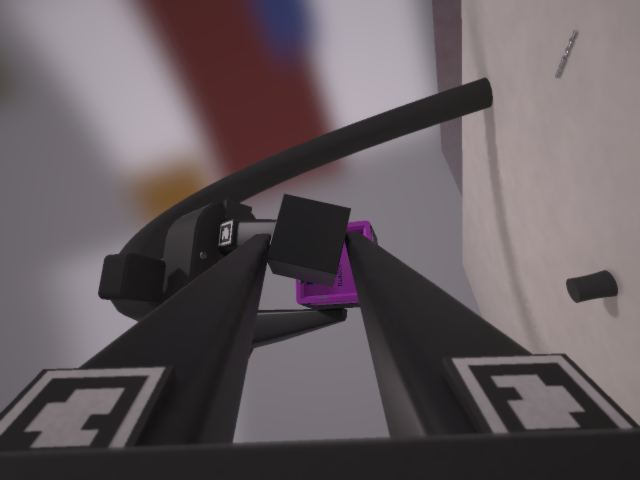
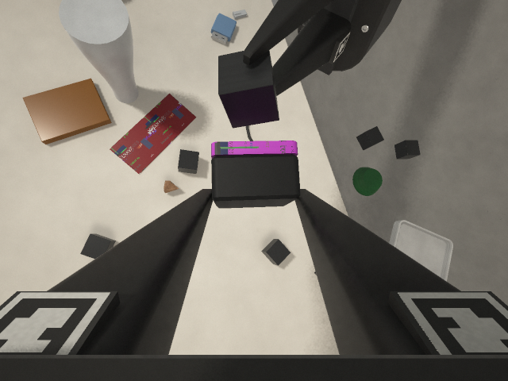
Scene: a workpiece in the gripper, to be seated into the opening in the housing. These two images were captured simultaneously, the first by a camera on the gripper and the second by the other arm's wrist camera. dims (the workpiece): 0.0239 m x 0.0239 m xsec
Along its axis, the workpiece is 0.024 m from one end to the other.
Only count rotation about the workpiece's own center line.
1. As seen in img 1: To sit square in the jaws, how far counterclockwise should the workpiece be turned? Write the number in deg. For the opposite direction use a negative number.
14
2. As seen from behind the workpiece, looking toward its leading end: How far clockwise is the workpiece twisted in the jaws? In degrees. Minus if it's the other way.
14
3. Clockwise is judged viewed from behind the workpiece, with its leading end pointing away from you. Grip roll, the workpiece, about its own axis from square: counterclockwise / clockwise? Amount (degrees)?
14° clockwise
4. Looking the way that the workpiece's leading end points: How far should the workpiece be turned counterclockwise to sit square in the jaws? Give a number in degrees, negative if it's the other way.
14
